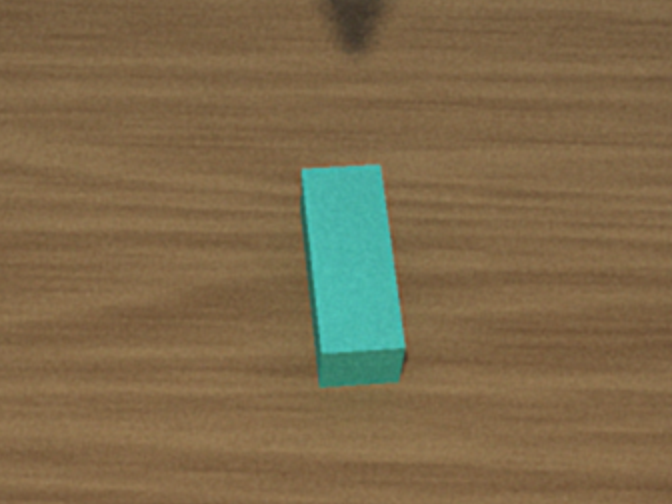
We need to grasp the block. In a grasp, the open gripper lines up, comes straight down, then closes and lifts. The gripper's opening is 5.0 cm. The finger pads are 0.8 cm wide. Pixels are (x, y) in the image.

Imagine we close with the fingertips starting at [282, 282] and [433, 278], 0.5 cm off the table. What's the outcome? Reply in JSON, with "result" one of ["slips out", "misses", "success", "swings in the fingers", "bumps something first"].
{"result": "success"}
